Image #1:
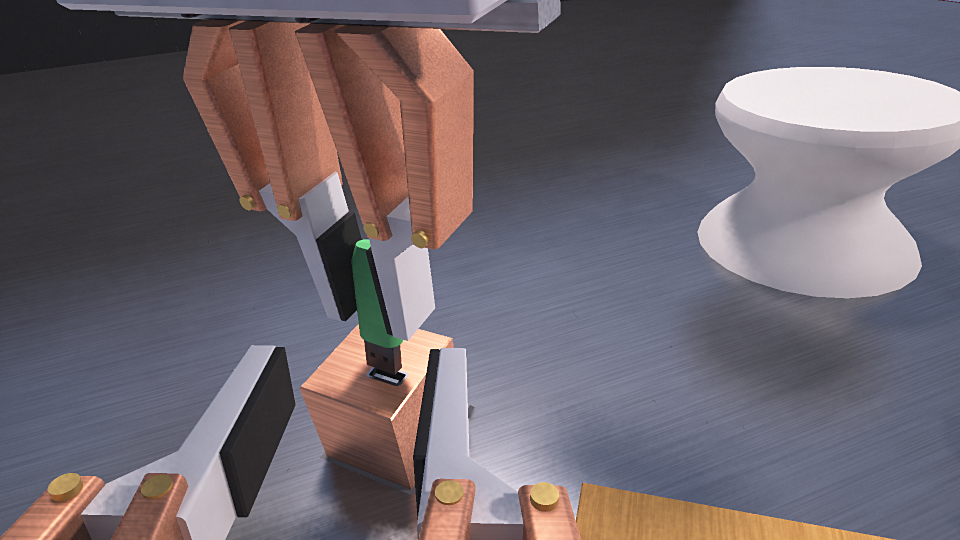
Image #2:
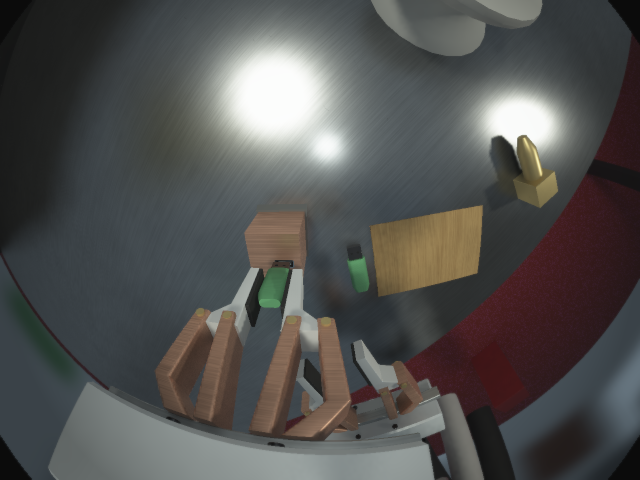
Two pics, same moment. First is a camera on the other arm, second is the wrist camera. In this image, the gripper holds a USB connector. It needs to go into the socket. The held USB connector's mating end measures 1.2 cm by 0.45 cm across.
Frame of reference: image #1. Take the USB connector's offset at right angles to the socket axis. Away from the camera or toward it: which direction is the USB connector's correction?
Toward the camera.

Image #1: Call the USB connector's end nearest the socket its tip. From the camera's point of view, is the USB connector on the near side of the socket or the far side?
The far side.

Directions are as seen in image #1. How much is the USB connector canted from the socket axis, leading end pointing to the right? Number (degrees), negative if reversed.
-8

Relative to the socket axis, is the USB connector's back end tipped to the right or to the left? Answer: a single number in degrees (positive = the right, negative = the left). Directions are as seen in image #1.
8
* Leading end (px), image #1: (384, 366)
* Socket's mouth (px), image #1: (387, 374)
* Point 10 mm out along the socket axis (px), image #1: (381, 354)
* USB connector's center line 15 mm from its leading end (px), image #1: (380, 331)
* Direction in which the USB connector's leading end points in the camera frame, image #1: [0.00, 0.87, 0.50]
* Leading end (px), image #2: (281, 264)
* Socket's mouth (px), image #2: (284, 263)
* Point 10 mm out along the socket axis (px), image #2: (282, 272)
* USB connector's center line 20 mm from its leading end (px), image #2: (277, 278)
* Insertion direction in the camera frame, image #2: [0.03, -0.48, 0.88]
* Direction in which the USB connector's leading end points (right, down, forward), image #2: [-0.01, -0.34, 0.94]
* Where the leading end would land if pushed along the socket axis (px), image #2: (282, 262)
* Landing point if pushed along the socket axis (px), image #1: (385, 371)
